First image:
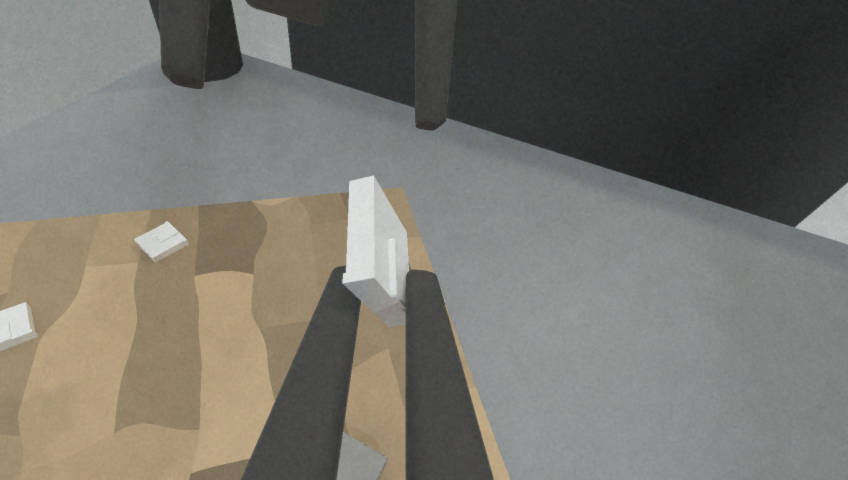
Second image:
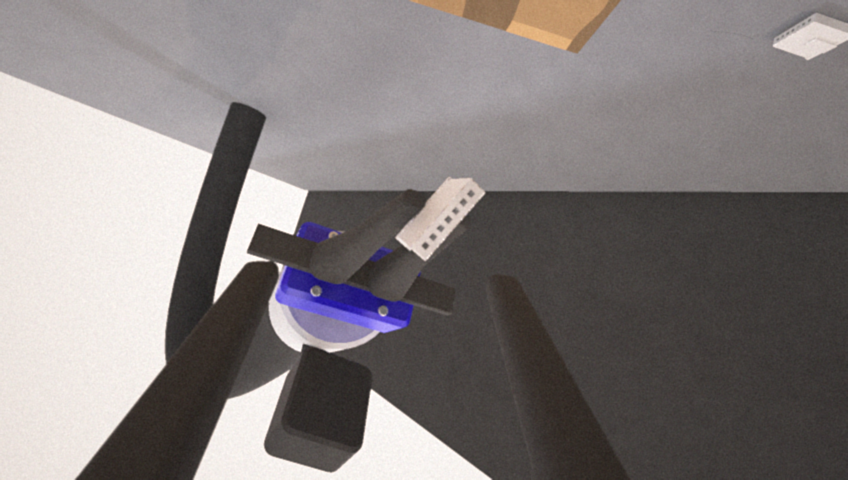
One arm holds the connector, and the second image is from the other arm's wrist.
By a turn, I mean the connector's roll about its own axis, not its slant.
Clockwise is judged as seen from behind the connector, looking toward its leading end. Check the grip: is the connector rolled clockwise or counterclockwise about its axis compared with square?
counterclockwise
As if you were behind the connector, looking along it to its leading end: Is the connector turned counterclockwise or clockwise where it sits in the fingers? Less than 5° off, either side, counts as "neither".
counterclockwise
